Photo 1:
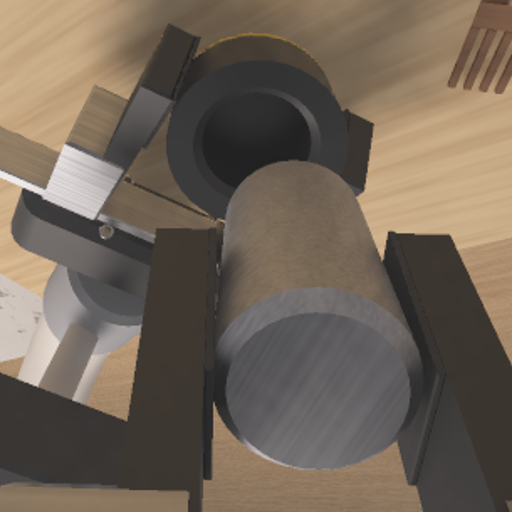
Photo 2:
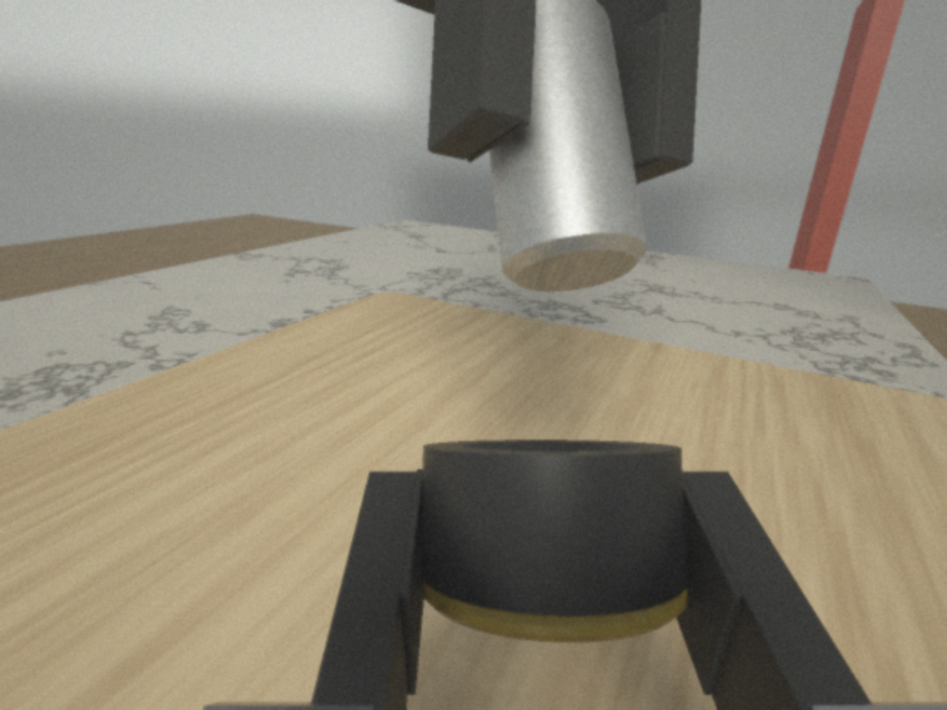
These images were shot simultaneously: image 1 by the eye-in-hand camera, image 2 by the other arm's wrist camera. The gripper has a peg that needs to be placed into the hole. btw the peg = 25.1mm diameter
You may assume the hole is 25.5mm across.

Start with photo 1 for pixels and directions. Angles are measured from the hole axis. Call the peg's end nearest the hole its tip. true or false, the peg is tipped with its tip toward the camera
false

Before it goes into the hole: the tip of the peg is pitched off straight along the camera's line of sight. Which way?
Away from the lens

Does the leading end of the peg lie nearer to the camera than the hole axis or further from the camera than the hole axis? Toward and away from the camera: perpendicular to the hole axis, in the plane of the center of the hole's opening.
Further

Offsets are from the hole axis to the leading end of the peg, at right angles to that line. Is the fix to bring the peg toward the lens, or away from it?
Toward the lens, 2 mm.
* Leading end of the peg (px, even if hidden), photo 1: (292, 220)
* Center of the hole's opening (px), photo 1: (256, 147)
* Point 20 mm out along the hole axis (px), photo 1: (261, 189)
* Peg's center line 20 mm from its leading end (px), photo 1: (300, 273)
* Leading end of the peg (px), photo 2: (574, 272)
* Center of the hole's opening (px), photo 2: (548, 445)
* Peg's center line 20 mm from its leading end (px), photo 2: (560, 168)
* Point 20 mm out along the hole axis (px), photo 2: (546, 327)
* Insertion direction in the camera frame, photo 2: [0.00, 0.99, -0.10]
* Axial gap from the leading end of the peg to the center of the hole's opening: 30 mm
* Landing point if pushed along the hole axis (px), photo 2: (577, 444)
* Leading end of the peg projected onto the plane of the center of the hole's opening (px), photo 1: (279, 151)

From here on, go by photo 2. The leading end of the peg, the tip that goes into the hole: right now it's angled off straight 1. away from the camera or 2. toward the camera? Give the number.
2

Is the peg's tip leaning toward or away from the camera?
It's leaning toward the camera.

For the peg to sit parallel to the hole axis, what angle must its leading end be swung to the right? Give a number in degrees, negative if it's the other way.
-6

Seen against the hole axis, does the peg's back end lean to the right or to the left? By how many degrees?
6° left
